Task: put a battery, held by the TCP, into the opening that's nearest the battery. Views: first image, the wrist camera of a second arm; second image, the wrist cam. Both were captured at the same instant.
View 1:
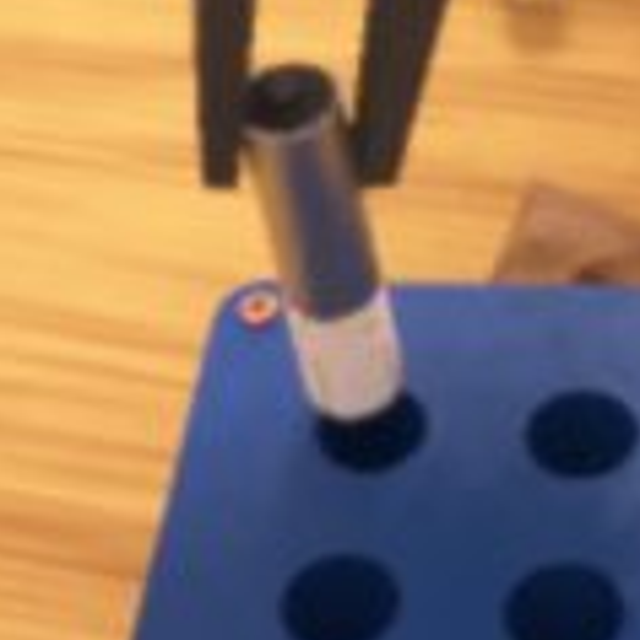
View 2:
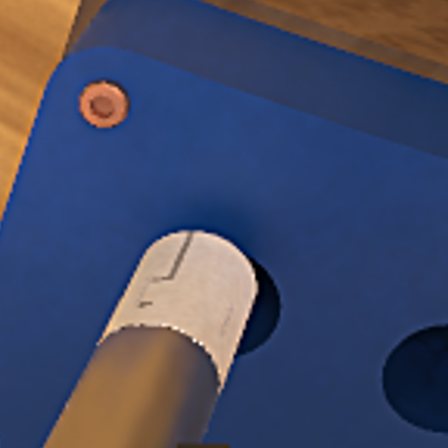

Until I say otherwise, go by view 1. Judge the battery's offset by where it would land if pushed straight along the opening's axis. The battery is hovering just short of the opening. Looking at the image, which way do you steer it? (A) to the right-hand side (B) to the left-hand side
A
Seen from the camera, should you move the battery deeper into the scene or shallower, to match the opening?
Shallower
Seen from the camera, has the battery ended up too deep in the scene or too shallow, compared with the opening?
Too deep
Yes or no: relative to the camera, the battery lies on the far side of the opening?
Yes
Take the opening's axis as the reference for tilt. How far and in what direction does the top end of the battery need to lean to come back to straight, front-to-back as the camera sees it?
1.6° away from the camera
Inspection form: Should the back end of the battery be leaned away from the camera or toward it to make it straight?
The back end should be leaned 1.6° away from the camera.
